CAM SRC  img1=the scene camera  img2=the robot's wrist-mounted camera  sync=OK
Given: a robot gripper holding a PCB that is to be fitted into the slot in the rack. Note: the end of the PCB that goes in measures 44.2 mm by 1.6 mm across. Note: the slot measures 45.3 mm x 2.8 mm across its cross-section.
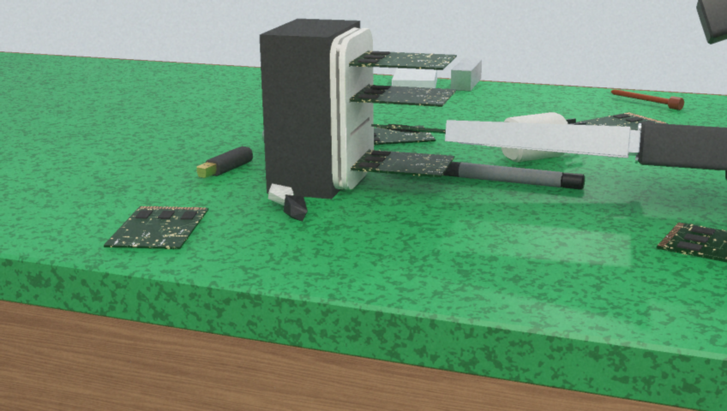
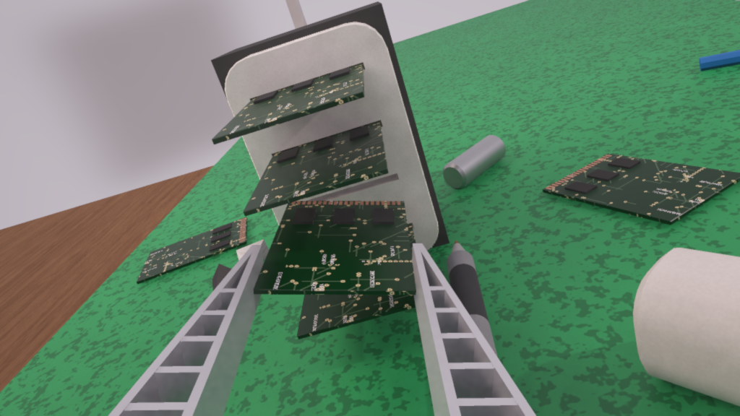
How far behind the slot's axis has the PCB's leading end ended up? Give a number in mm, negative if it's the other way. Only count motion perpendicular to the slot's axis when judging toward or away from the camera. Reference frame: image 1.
1
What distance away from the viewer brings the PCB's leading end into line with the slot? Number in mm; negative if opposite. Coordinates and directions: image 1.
-1
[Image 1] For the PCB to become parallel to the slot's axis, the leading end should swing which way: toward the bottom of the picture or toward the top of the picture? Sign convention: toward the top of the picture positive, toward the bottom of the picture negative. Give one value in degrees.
0
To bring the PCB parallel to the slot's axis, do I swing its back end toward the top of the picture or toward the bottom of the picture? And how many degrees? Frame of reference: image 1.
0°
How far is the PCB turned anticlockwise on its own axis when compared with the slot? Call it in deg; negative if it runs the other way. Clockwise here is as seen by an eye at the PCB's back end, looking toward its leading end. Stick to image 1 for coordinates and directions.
-17
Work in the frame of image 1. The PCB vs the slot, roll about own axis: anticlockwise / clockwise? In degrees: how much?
17° clockwise
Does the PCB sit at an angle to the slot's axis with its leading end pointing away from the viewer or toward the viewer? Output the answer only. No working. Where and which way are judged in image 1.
Away
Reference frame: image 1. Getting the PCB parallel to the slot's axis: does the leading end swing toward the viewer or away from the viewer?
Toward
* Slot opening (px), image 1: x=360, y=126
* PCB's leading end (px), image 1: x=380, y=126
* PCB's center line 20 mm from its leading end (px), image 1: x=409, y=129
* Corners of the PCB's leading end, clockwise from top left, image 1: x=371, y=123, x=389, y=127, x=389, y=129, x=370, y=126
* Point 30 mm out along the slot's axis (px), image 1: x=404, y=129
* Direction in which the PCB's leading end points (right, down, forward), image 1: [-0.95, -0.09, 0.29]
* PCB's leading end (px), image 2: x=346, y=202
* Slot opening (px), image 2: x=344, y=192
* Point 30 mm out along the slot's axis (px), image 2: x=342, y=221
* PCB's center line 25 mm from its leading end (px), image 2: x=342, y=229
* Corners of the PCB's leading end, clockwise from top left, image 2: x=289, y=200, x=403, y=200, x=403, y=204, x=290, y=204
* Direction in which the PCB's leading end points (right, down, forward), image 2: [0.01, -0.38, 0.92]
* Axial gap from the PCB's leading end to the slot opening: 14 mm
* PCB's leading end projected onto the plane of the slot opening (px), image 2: x=347, y=190
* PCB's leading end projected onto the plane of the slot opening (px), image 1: x=360, y=125
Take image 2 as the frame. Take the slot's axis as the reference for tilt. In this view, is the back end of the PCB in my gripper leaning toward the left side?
Yes
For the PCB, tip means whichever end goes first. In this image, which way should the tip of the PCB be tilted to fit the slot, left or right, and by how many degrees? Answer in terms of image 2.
Left, 2 degrees
